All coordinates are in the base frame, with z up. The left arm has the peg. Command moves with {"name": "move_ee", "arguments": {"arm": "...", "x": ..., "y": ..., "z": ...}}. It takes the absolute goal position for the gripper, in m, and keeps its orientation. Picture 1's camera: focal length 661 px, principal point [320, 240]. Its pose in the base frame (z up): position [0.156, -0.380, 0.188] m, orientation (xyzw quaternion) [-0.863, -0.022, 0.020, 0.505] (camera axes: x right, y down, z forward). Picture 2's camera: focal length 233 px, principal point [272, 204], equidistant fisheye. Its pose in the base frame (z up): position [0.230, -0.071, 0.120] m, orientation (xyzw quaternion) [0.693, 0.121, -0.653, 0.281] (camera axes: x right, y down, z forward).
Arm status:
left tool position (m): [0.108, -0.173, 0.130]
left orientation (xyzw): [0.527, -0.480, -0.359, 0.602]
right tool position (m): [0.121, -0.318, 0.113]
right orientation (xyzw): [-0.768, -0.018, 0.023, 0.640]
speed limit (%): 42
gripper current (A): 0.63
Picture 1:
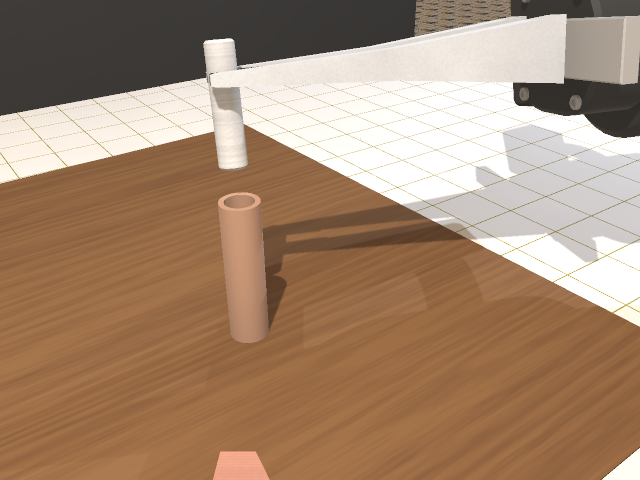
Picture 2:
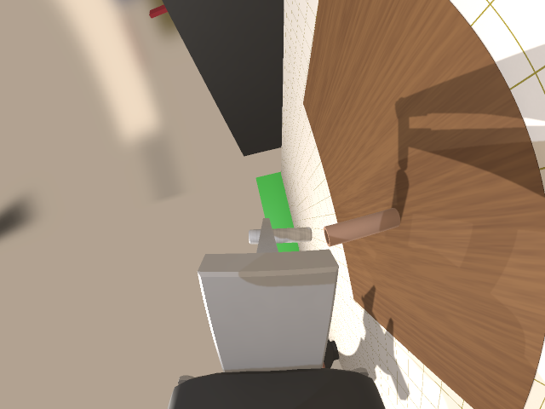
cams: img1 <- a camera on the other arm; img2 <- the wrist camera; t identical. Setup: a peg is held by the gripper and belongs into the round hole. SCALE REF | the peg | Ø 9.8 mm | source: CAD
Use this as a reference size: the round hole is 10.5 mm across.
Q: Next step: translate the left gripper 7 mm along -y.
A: {"name": "move_ee", "arguments": {"arm": "left", "x": 0.108, "y": -0.180, "z": 0.130}}
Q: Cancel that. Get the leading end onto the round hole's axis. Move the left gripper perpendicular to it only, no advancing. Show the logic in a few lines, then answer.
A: Now at [0.108, -0.173, 0.130]
Move by [0.002, -0.004, 0.000]
x: 0.108 + 0.002 = 0.110
y: -0.173 - 0.004 = -0.177
z: 0.130 + 0.000 = 0.130
Answer: {"name": "move_ee", "arguments": {"arm": "left", "x": 0.110, "y": -0.177, "z": 0.130}}
